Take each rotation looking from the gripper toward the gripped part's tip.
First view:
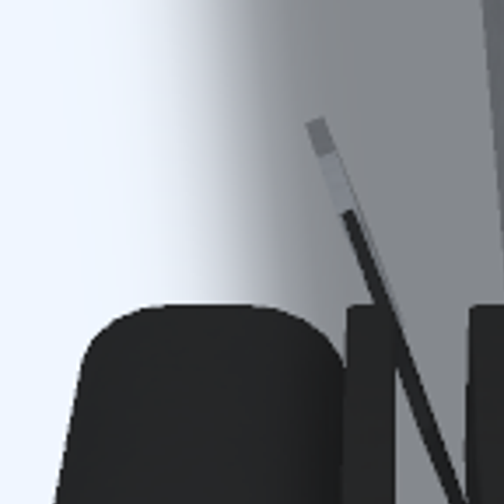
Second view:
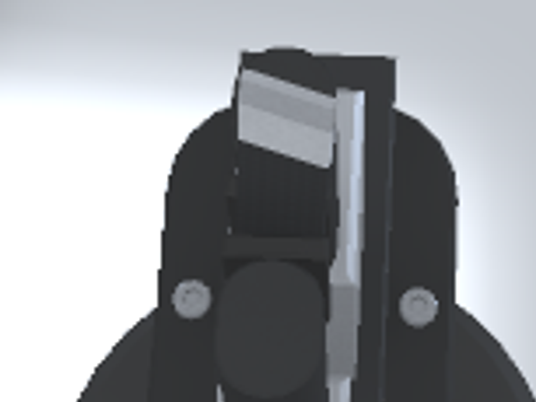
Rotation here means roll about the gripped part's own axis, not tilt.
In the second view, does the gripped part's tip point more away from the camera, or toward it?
Toward

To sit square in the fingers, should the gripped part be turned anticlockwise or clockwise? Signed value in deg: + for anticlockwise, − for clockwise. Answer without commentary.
-18

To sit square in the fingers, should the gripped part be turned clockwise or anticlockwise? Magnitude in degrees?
Clockwise, 18°
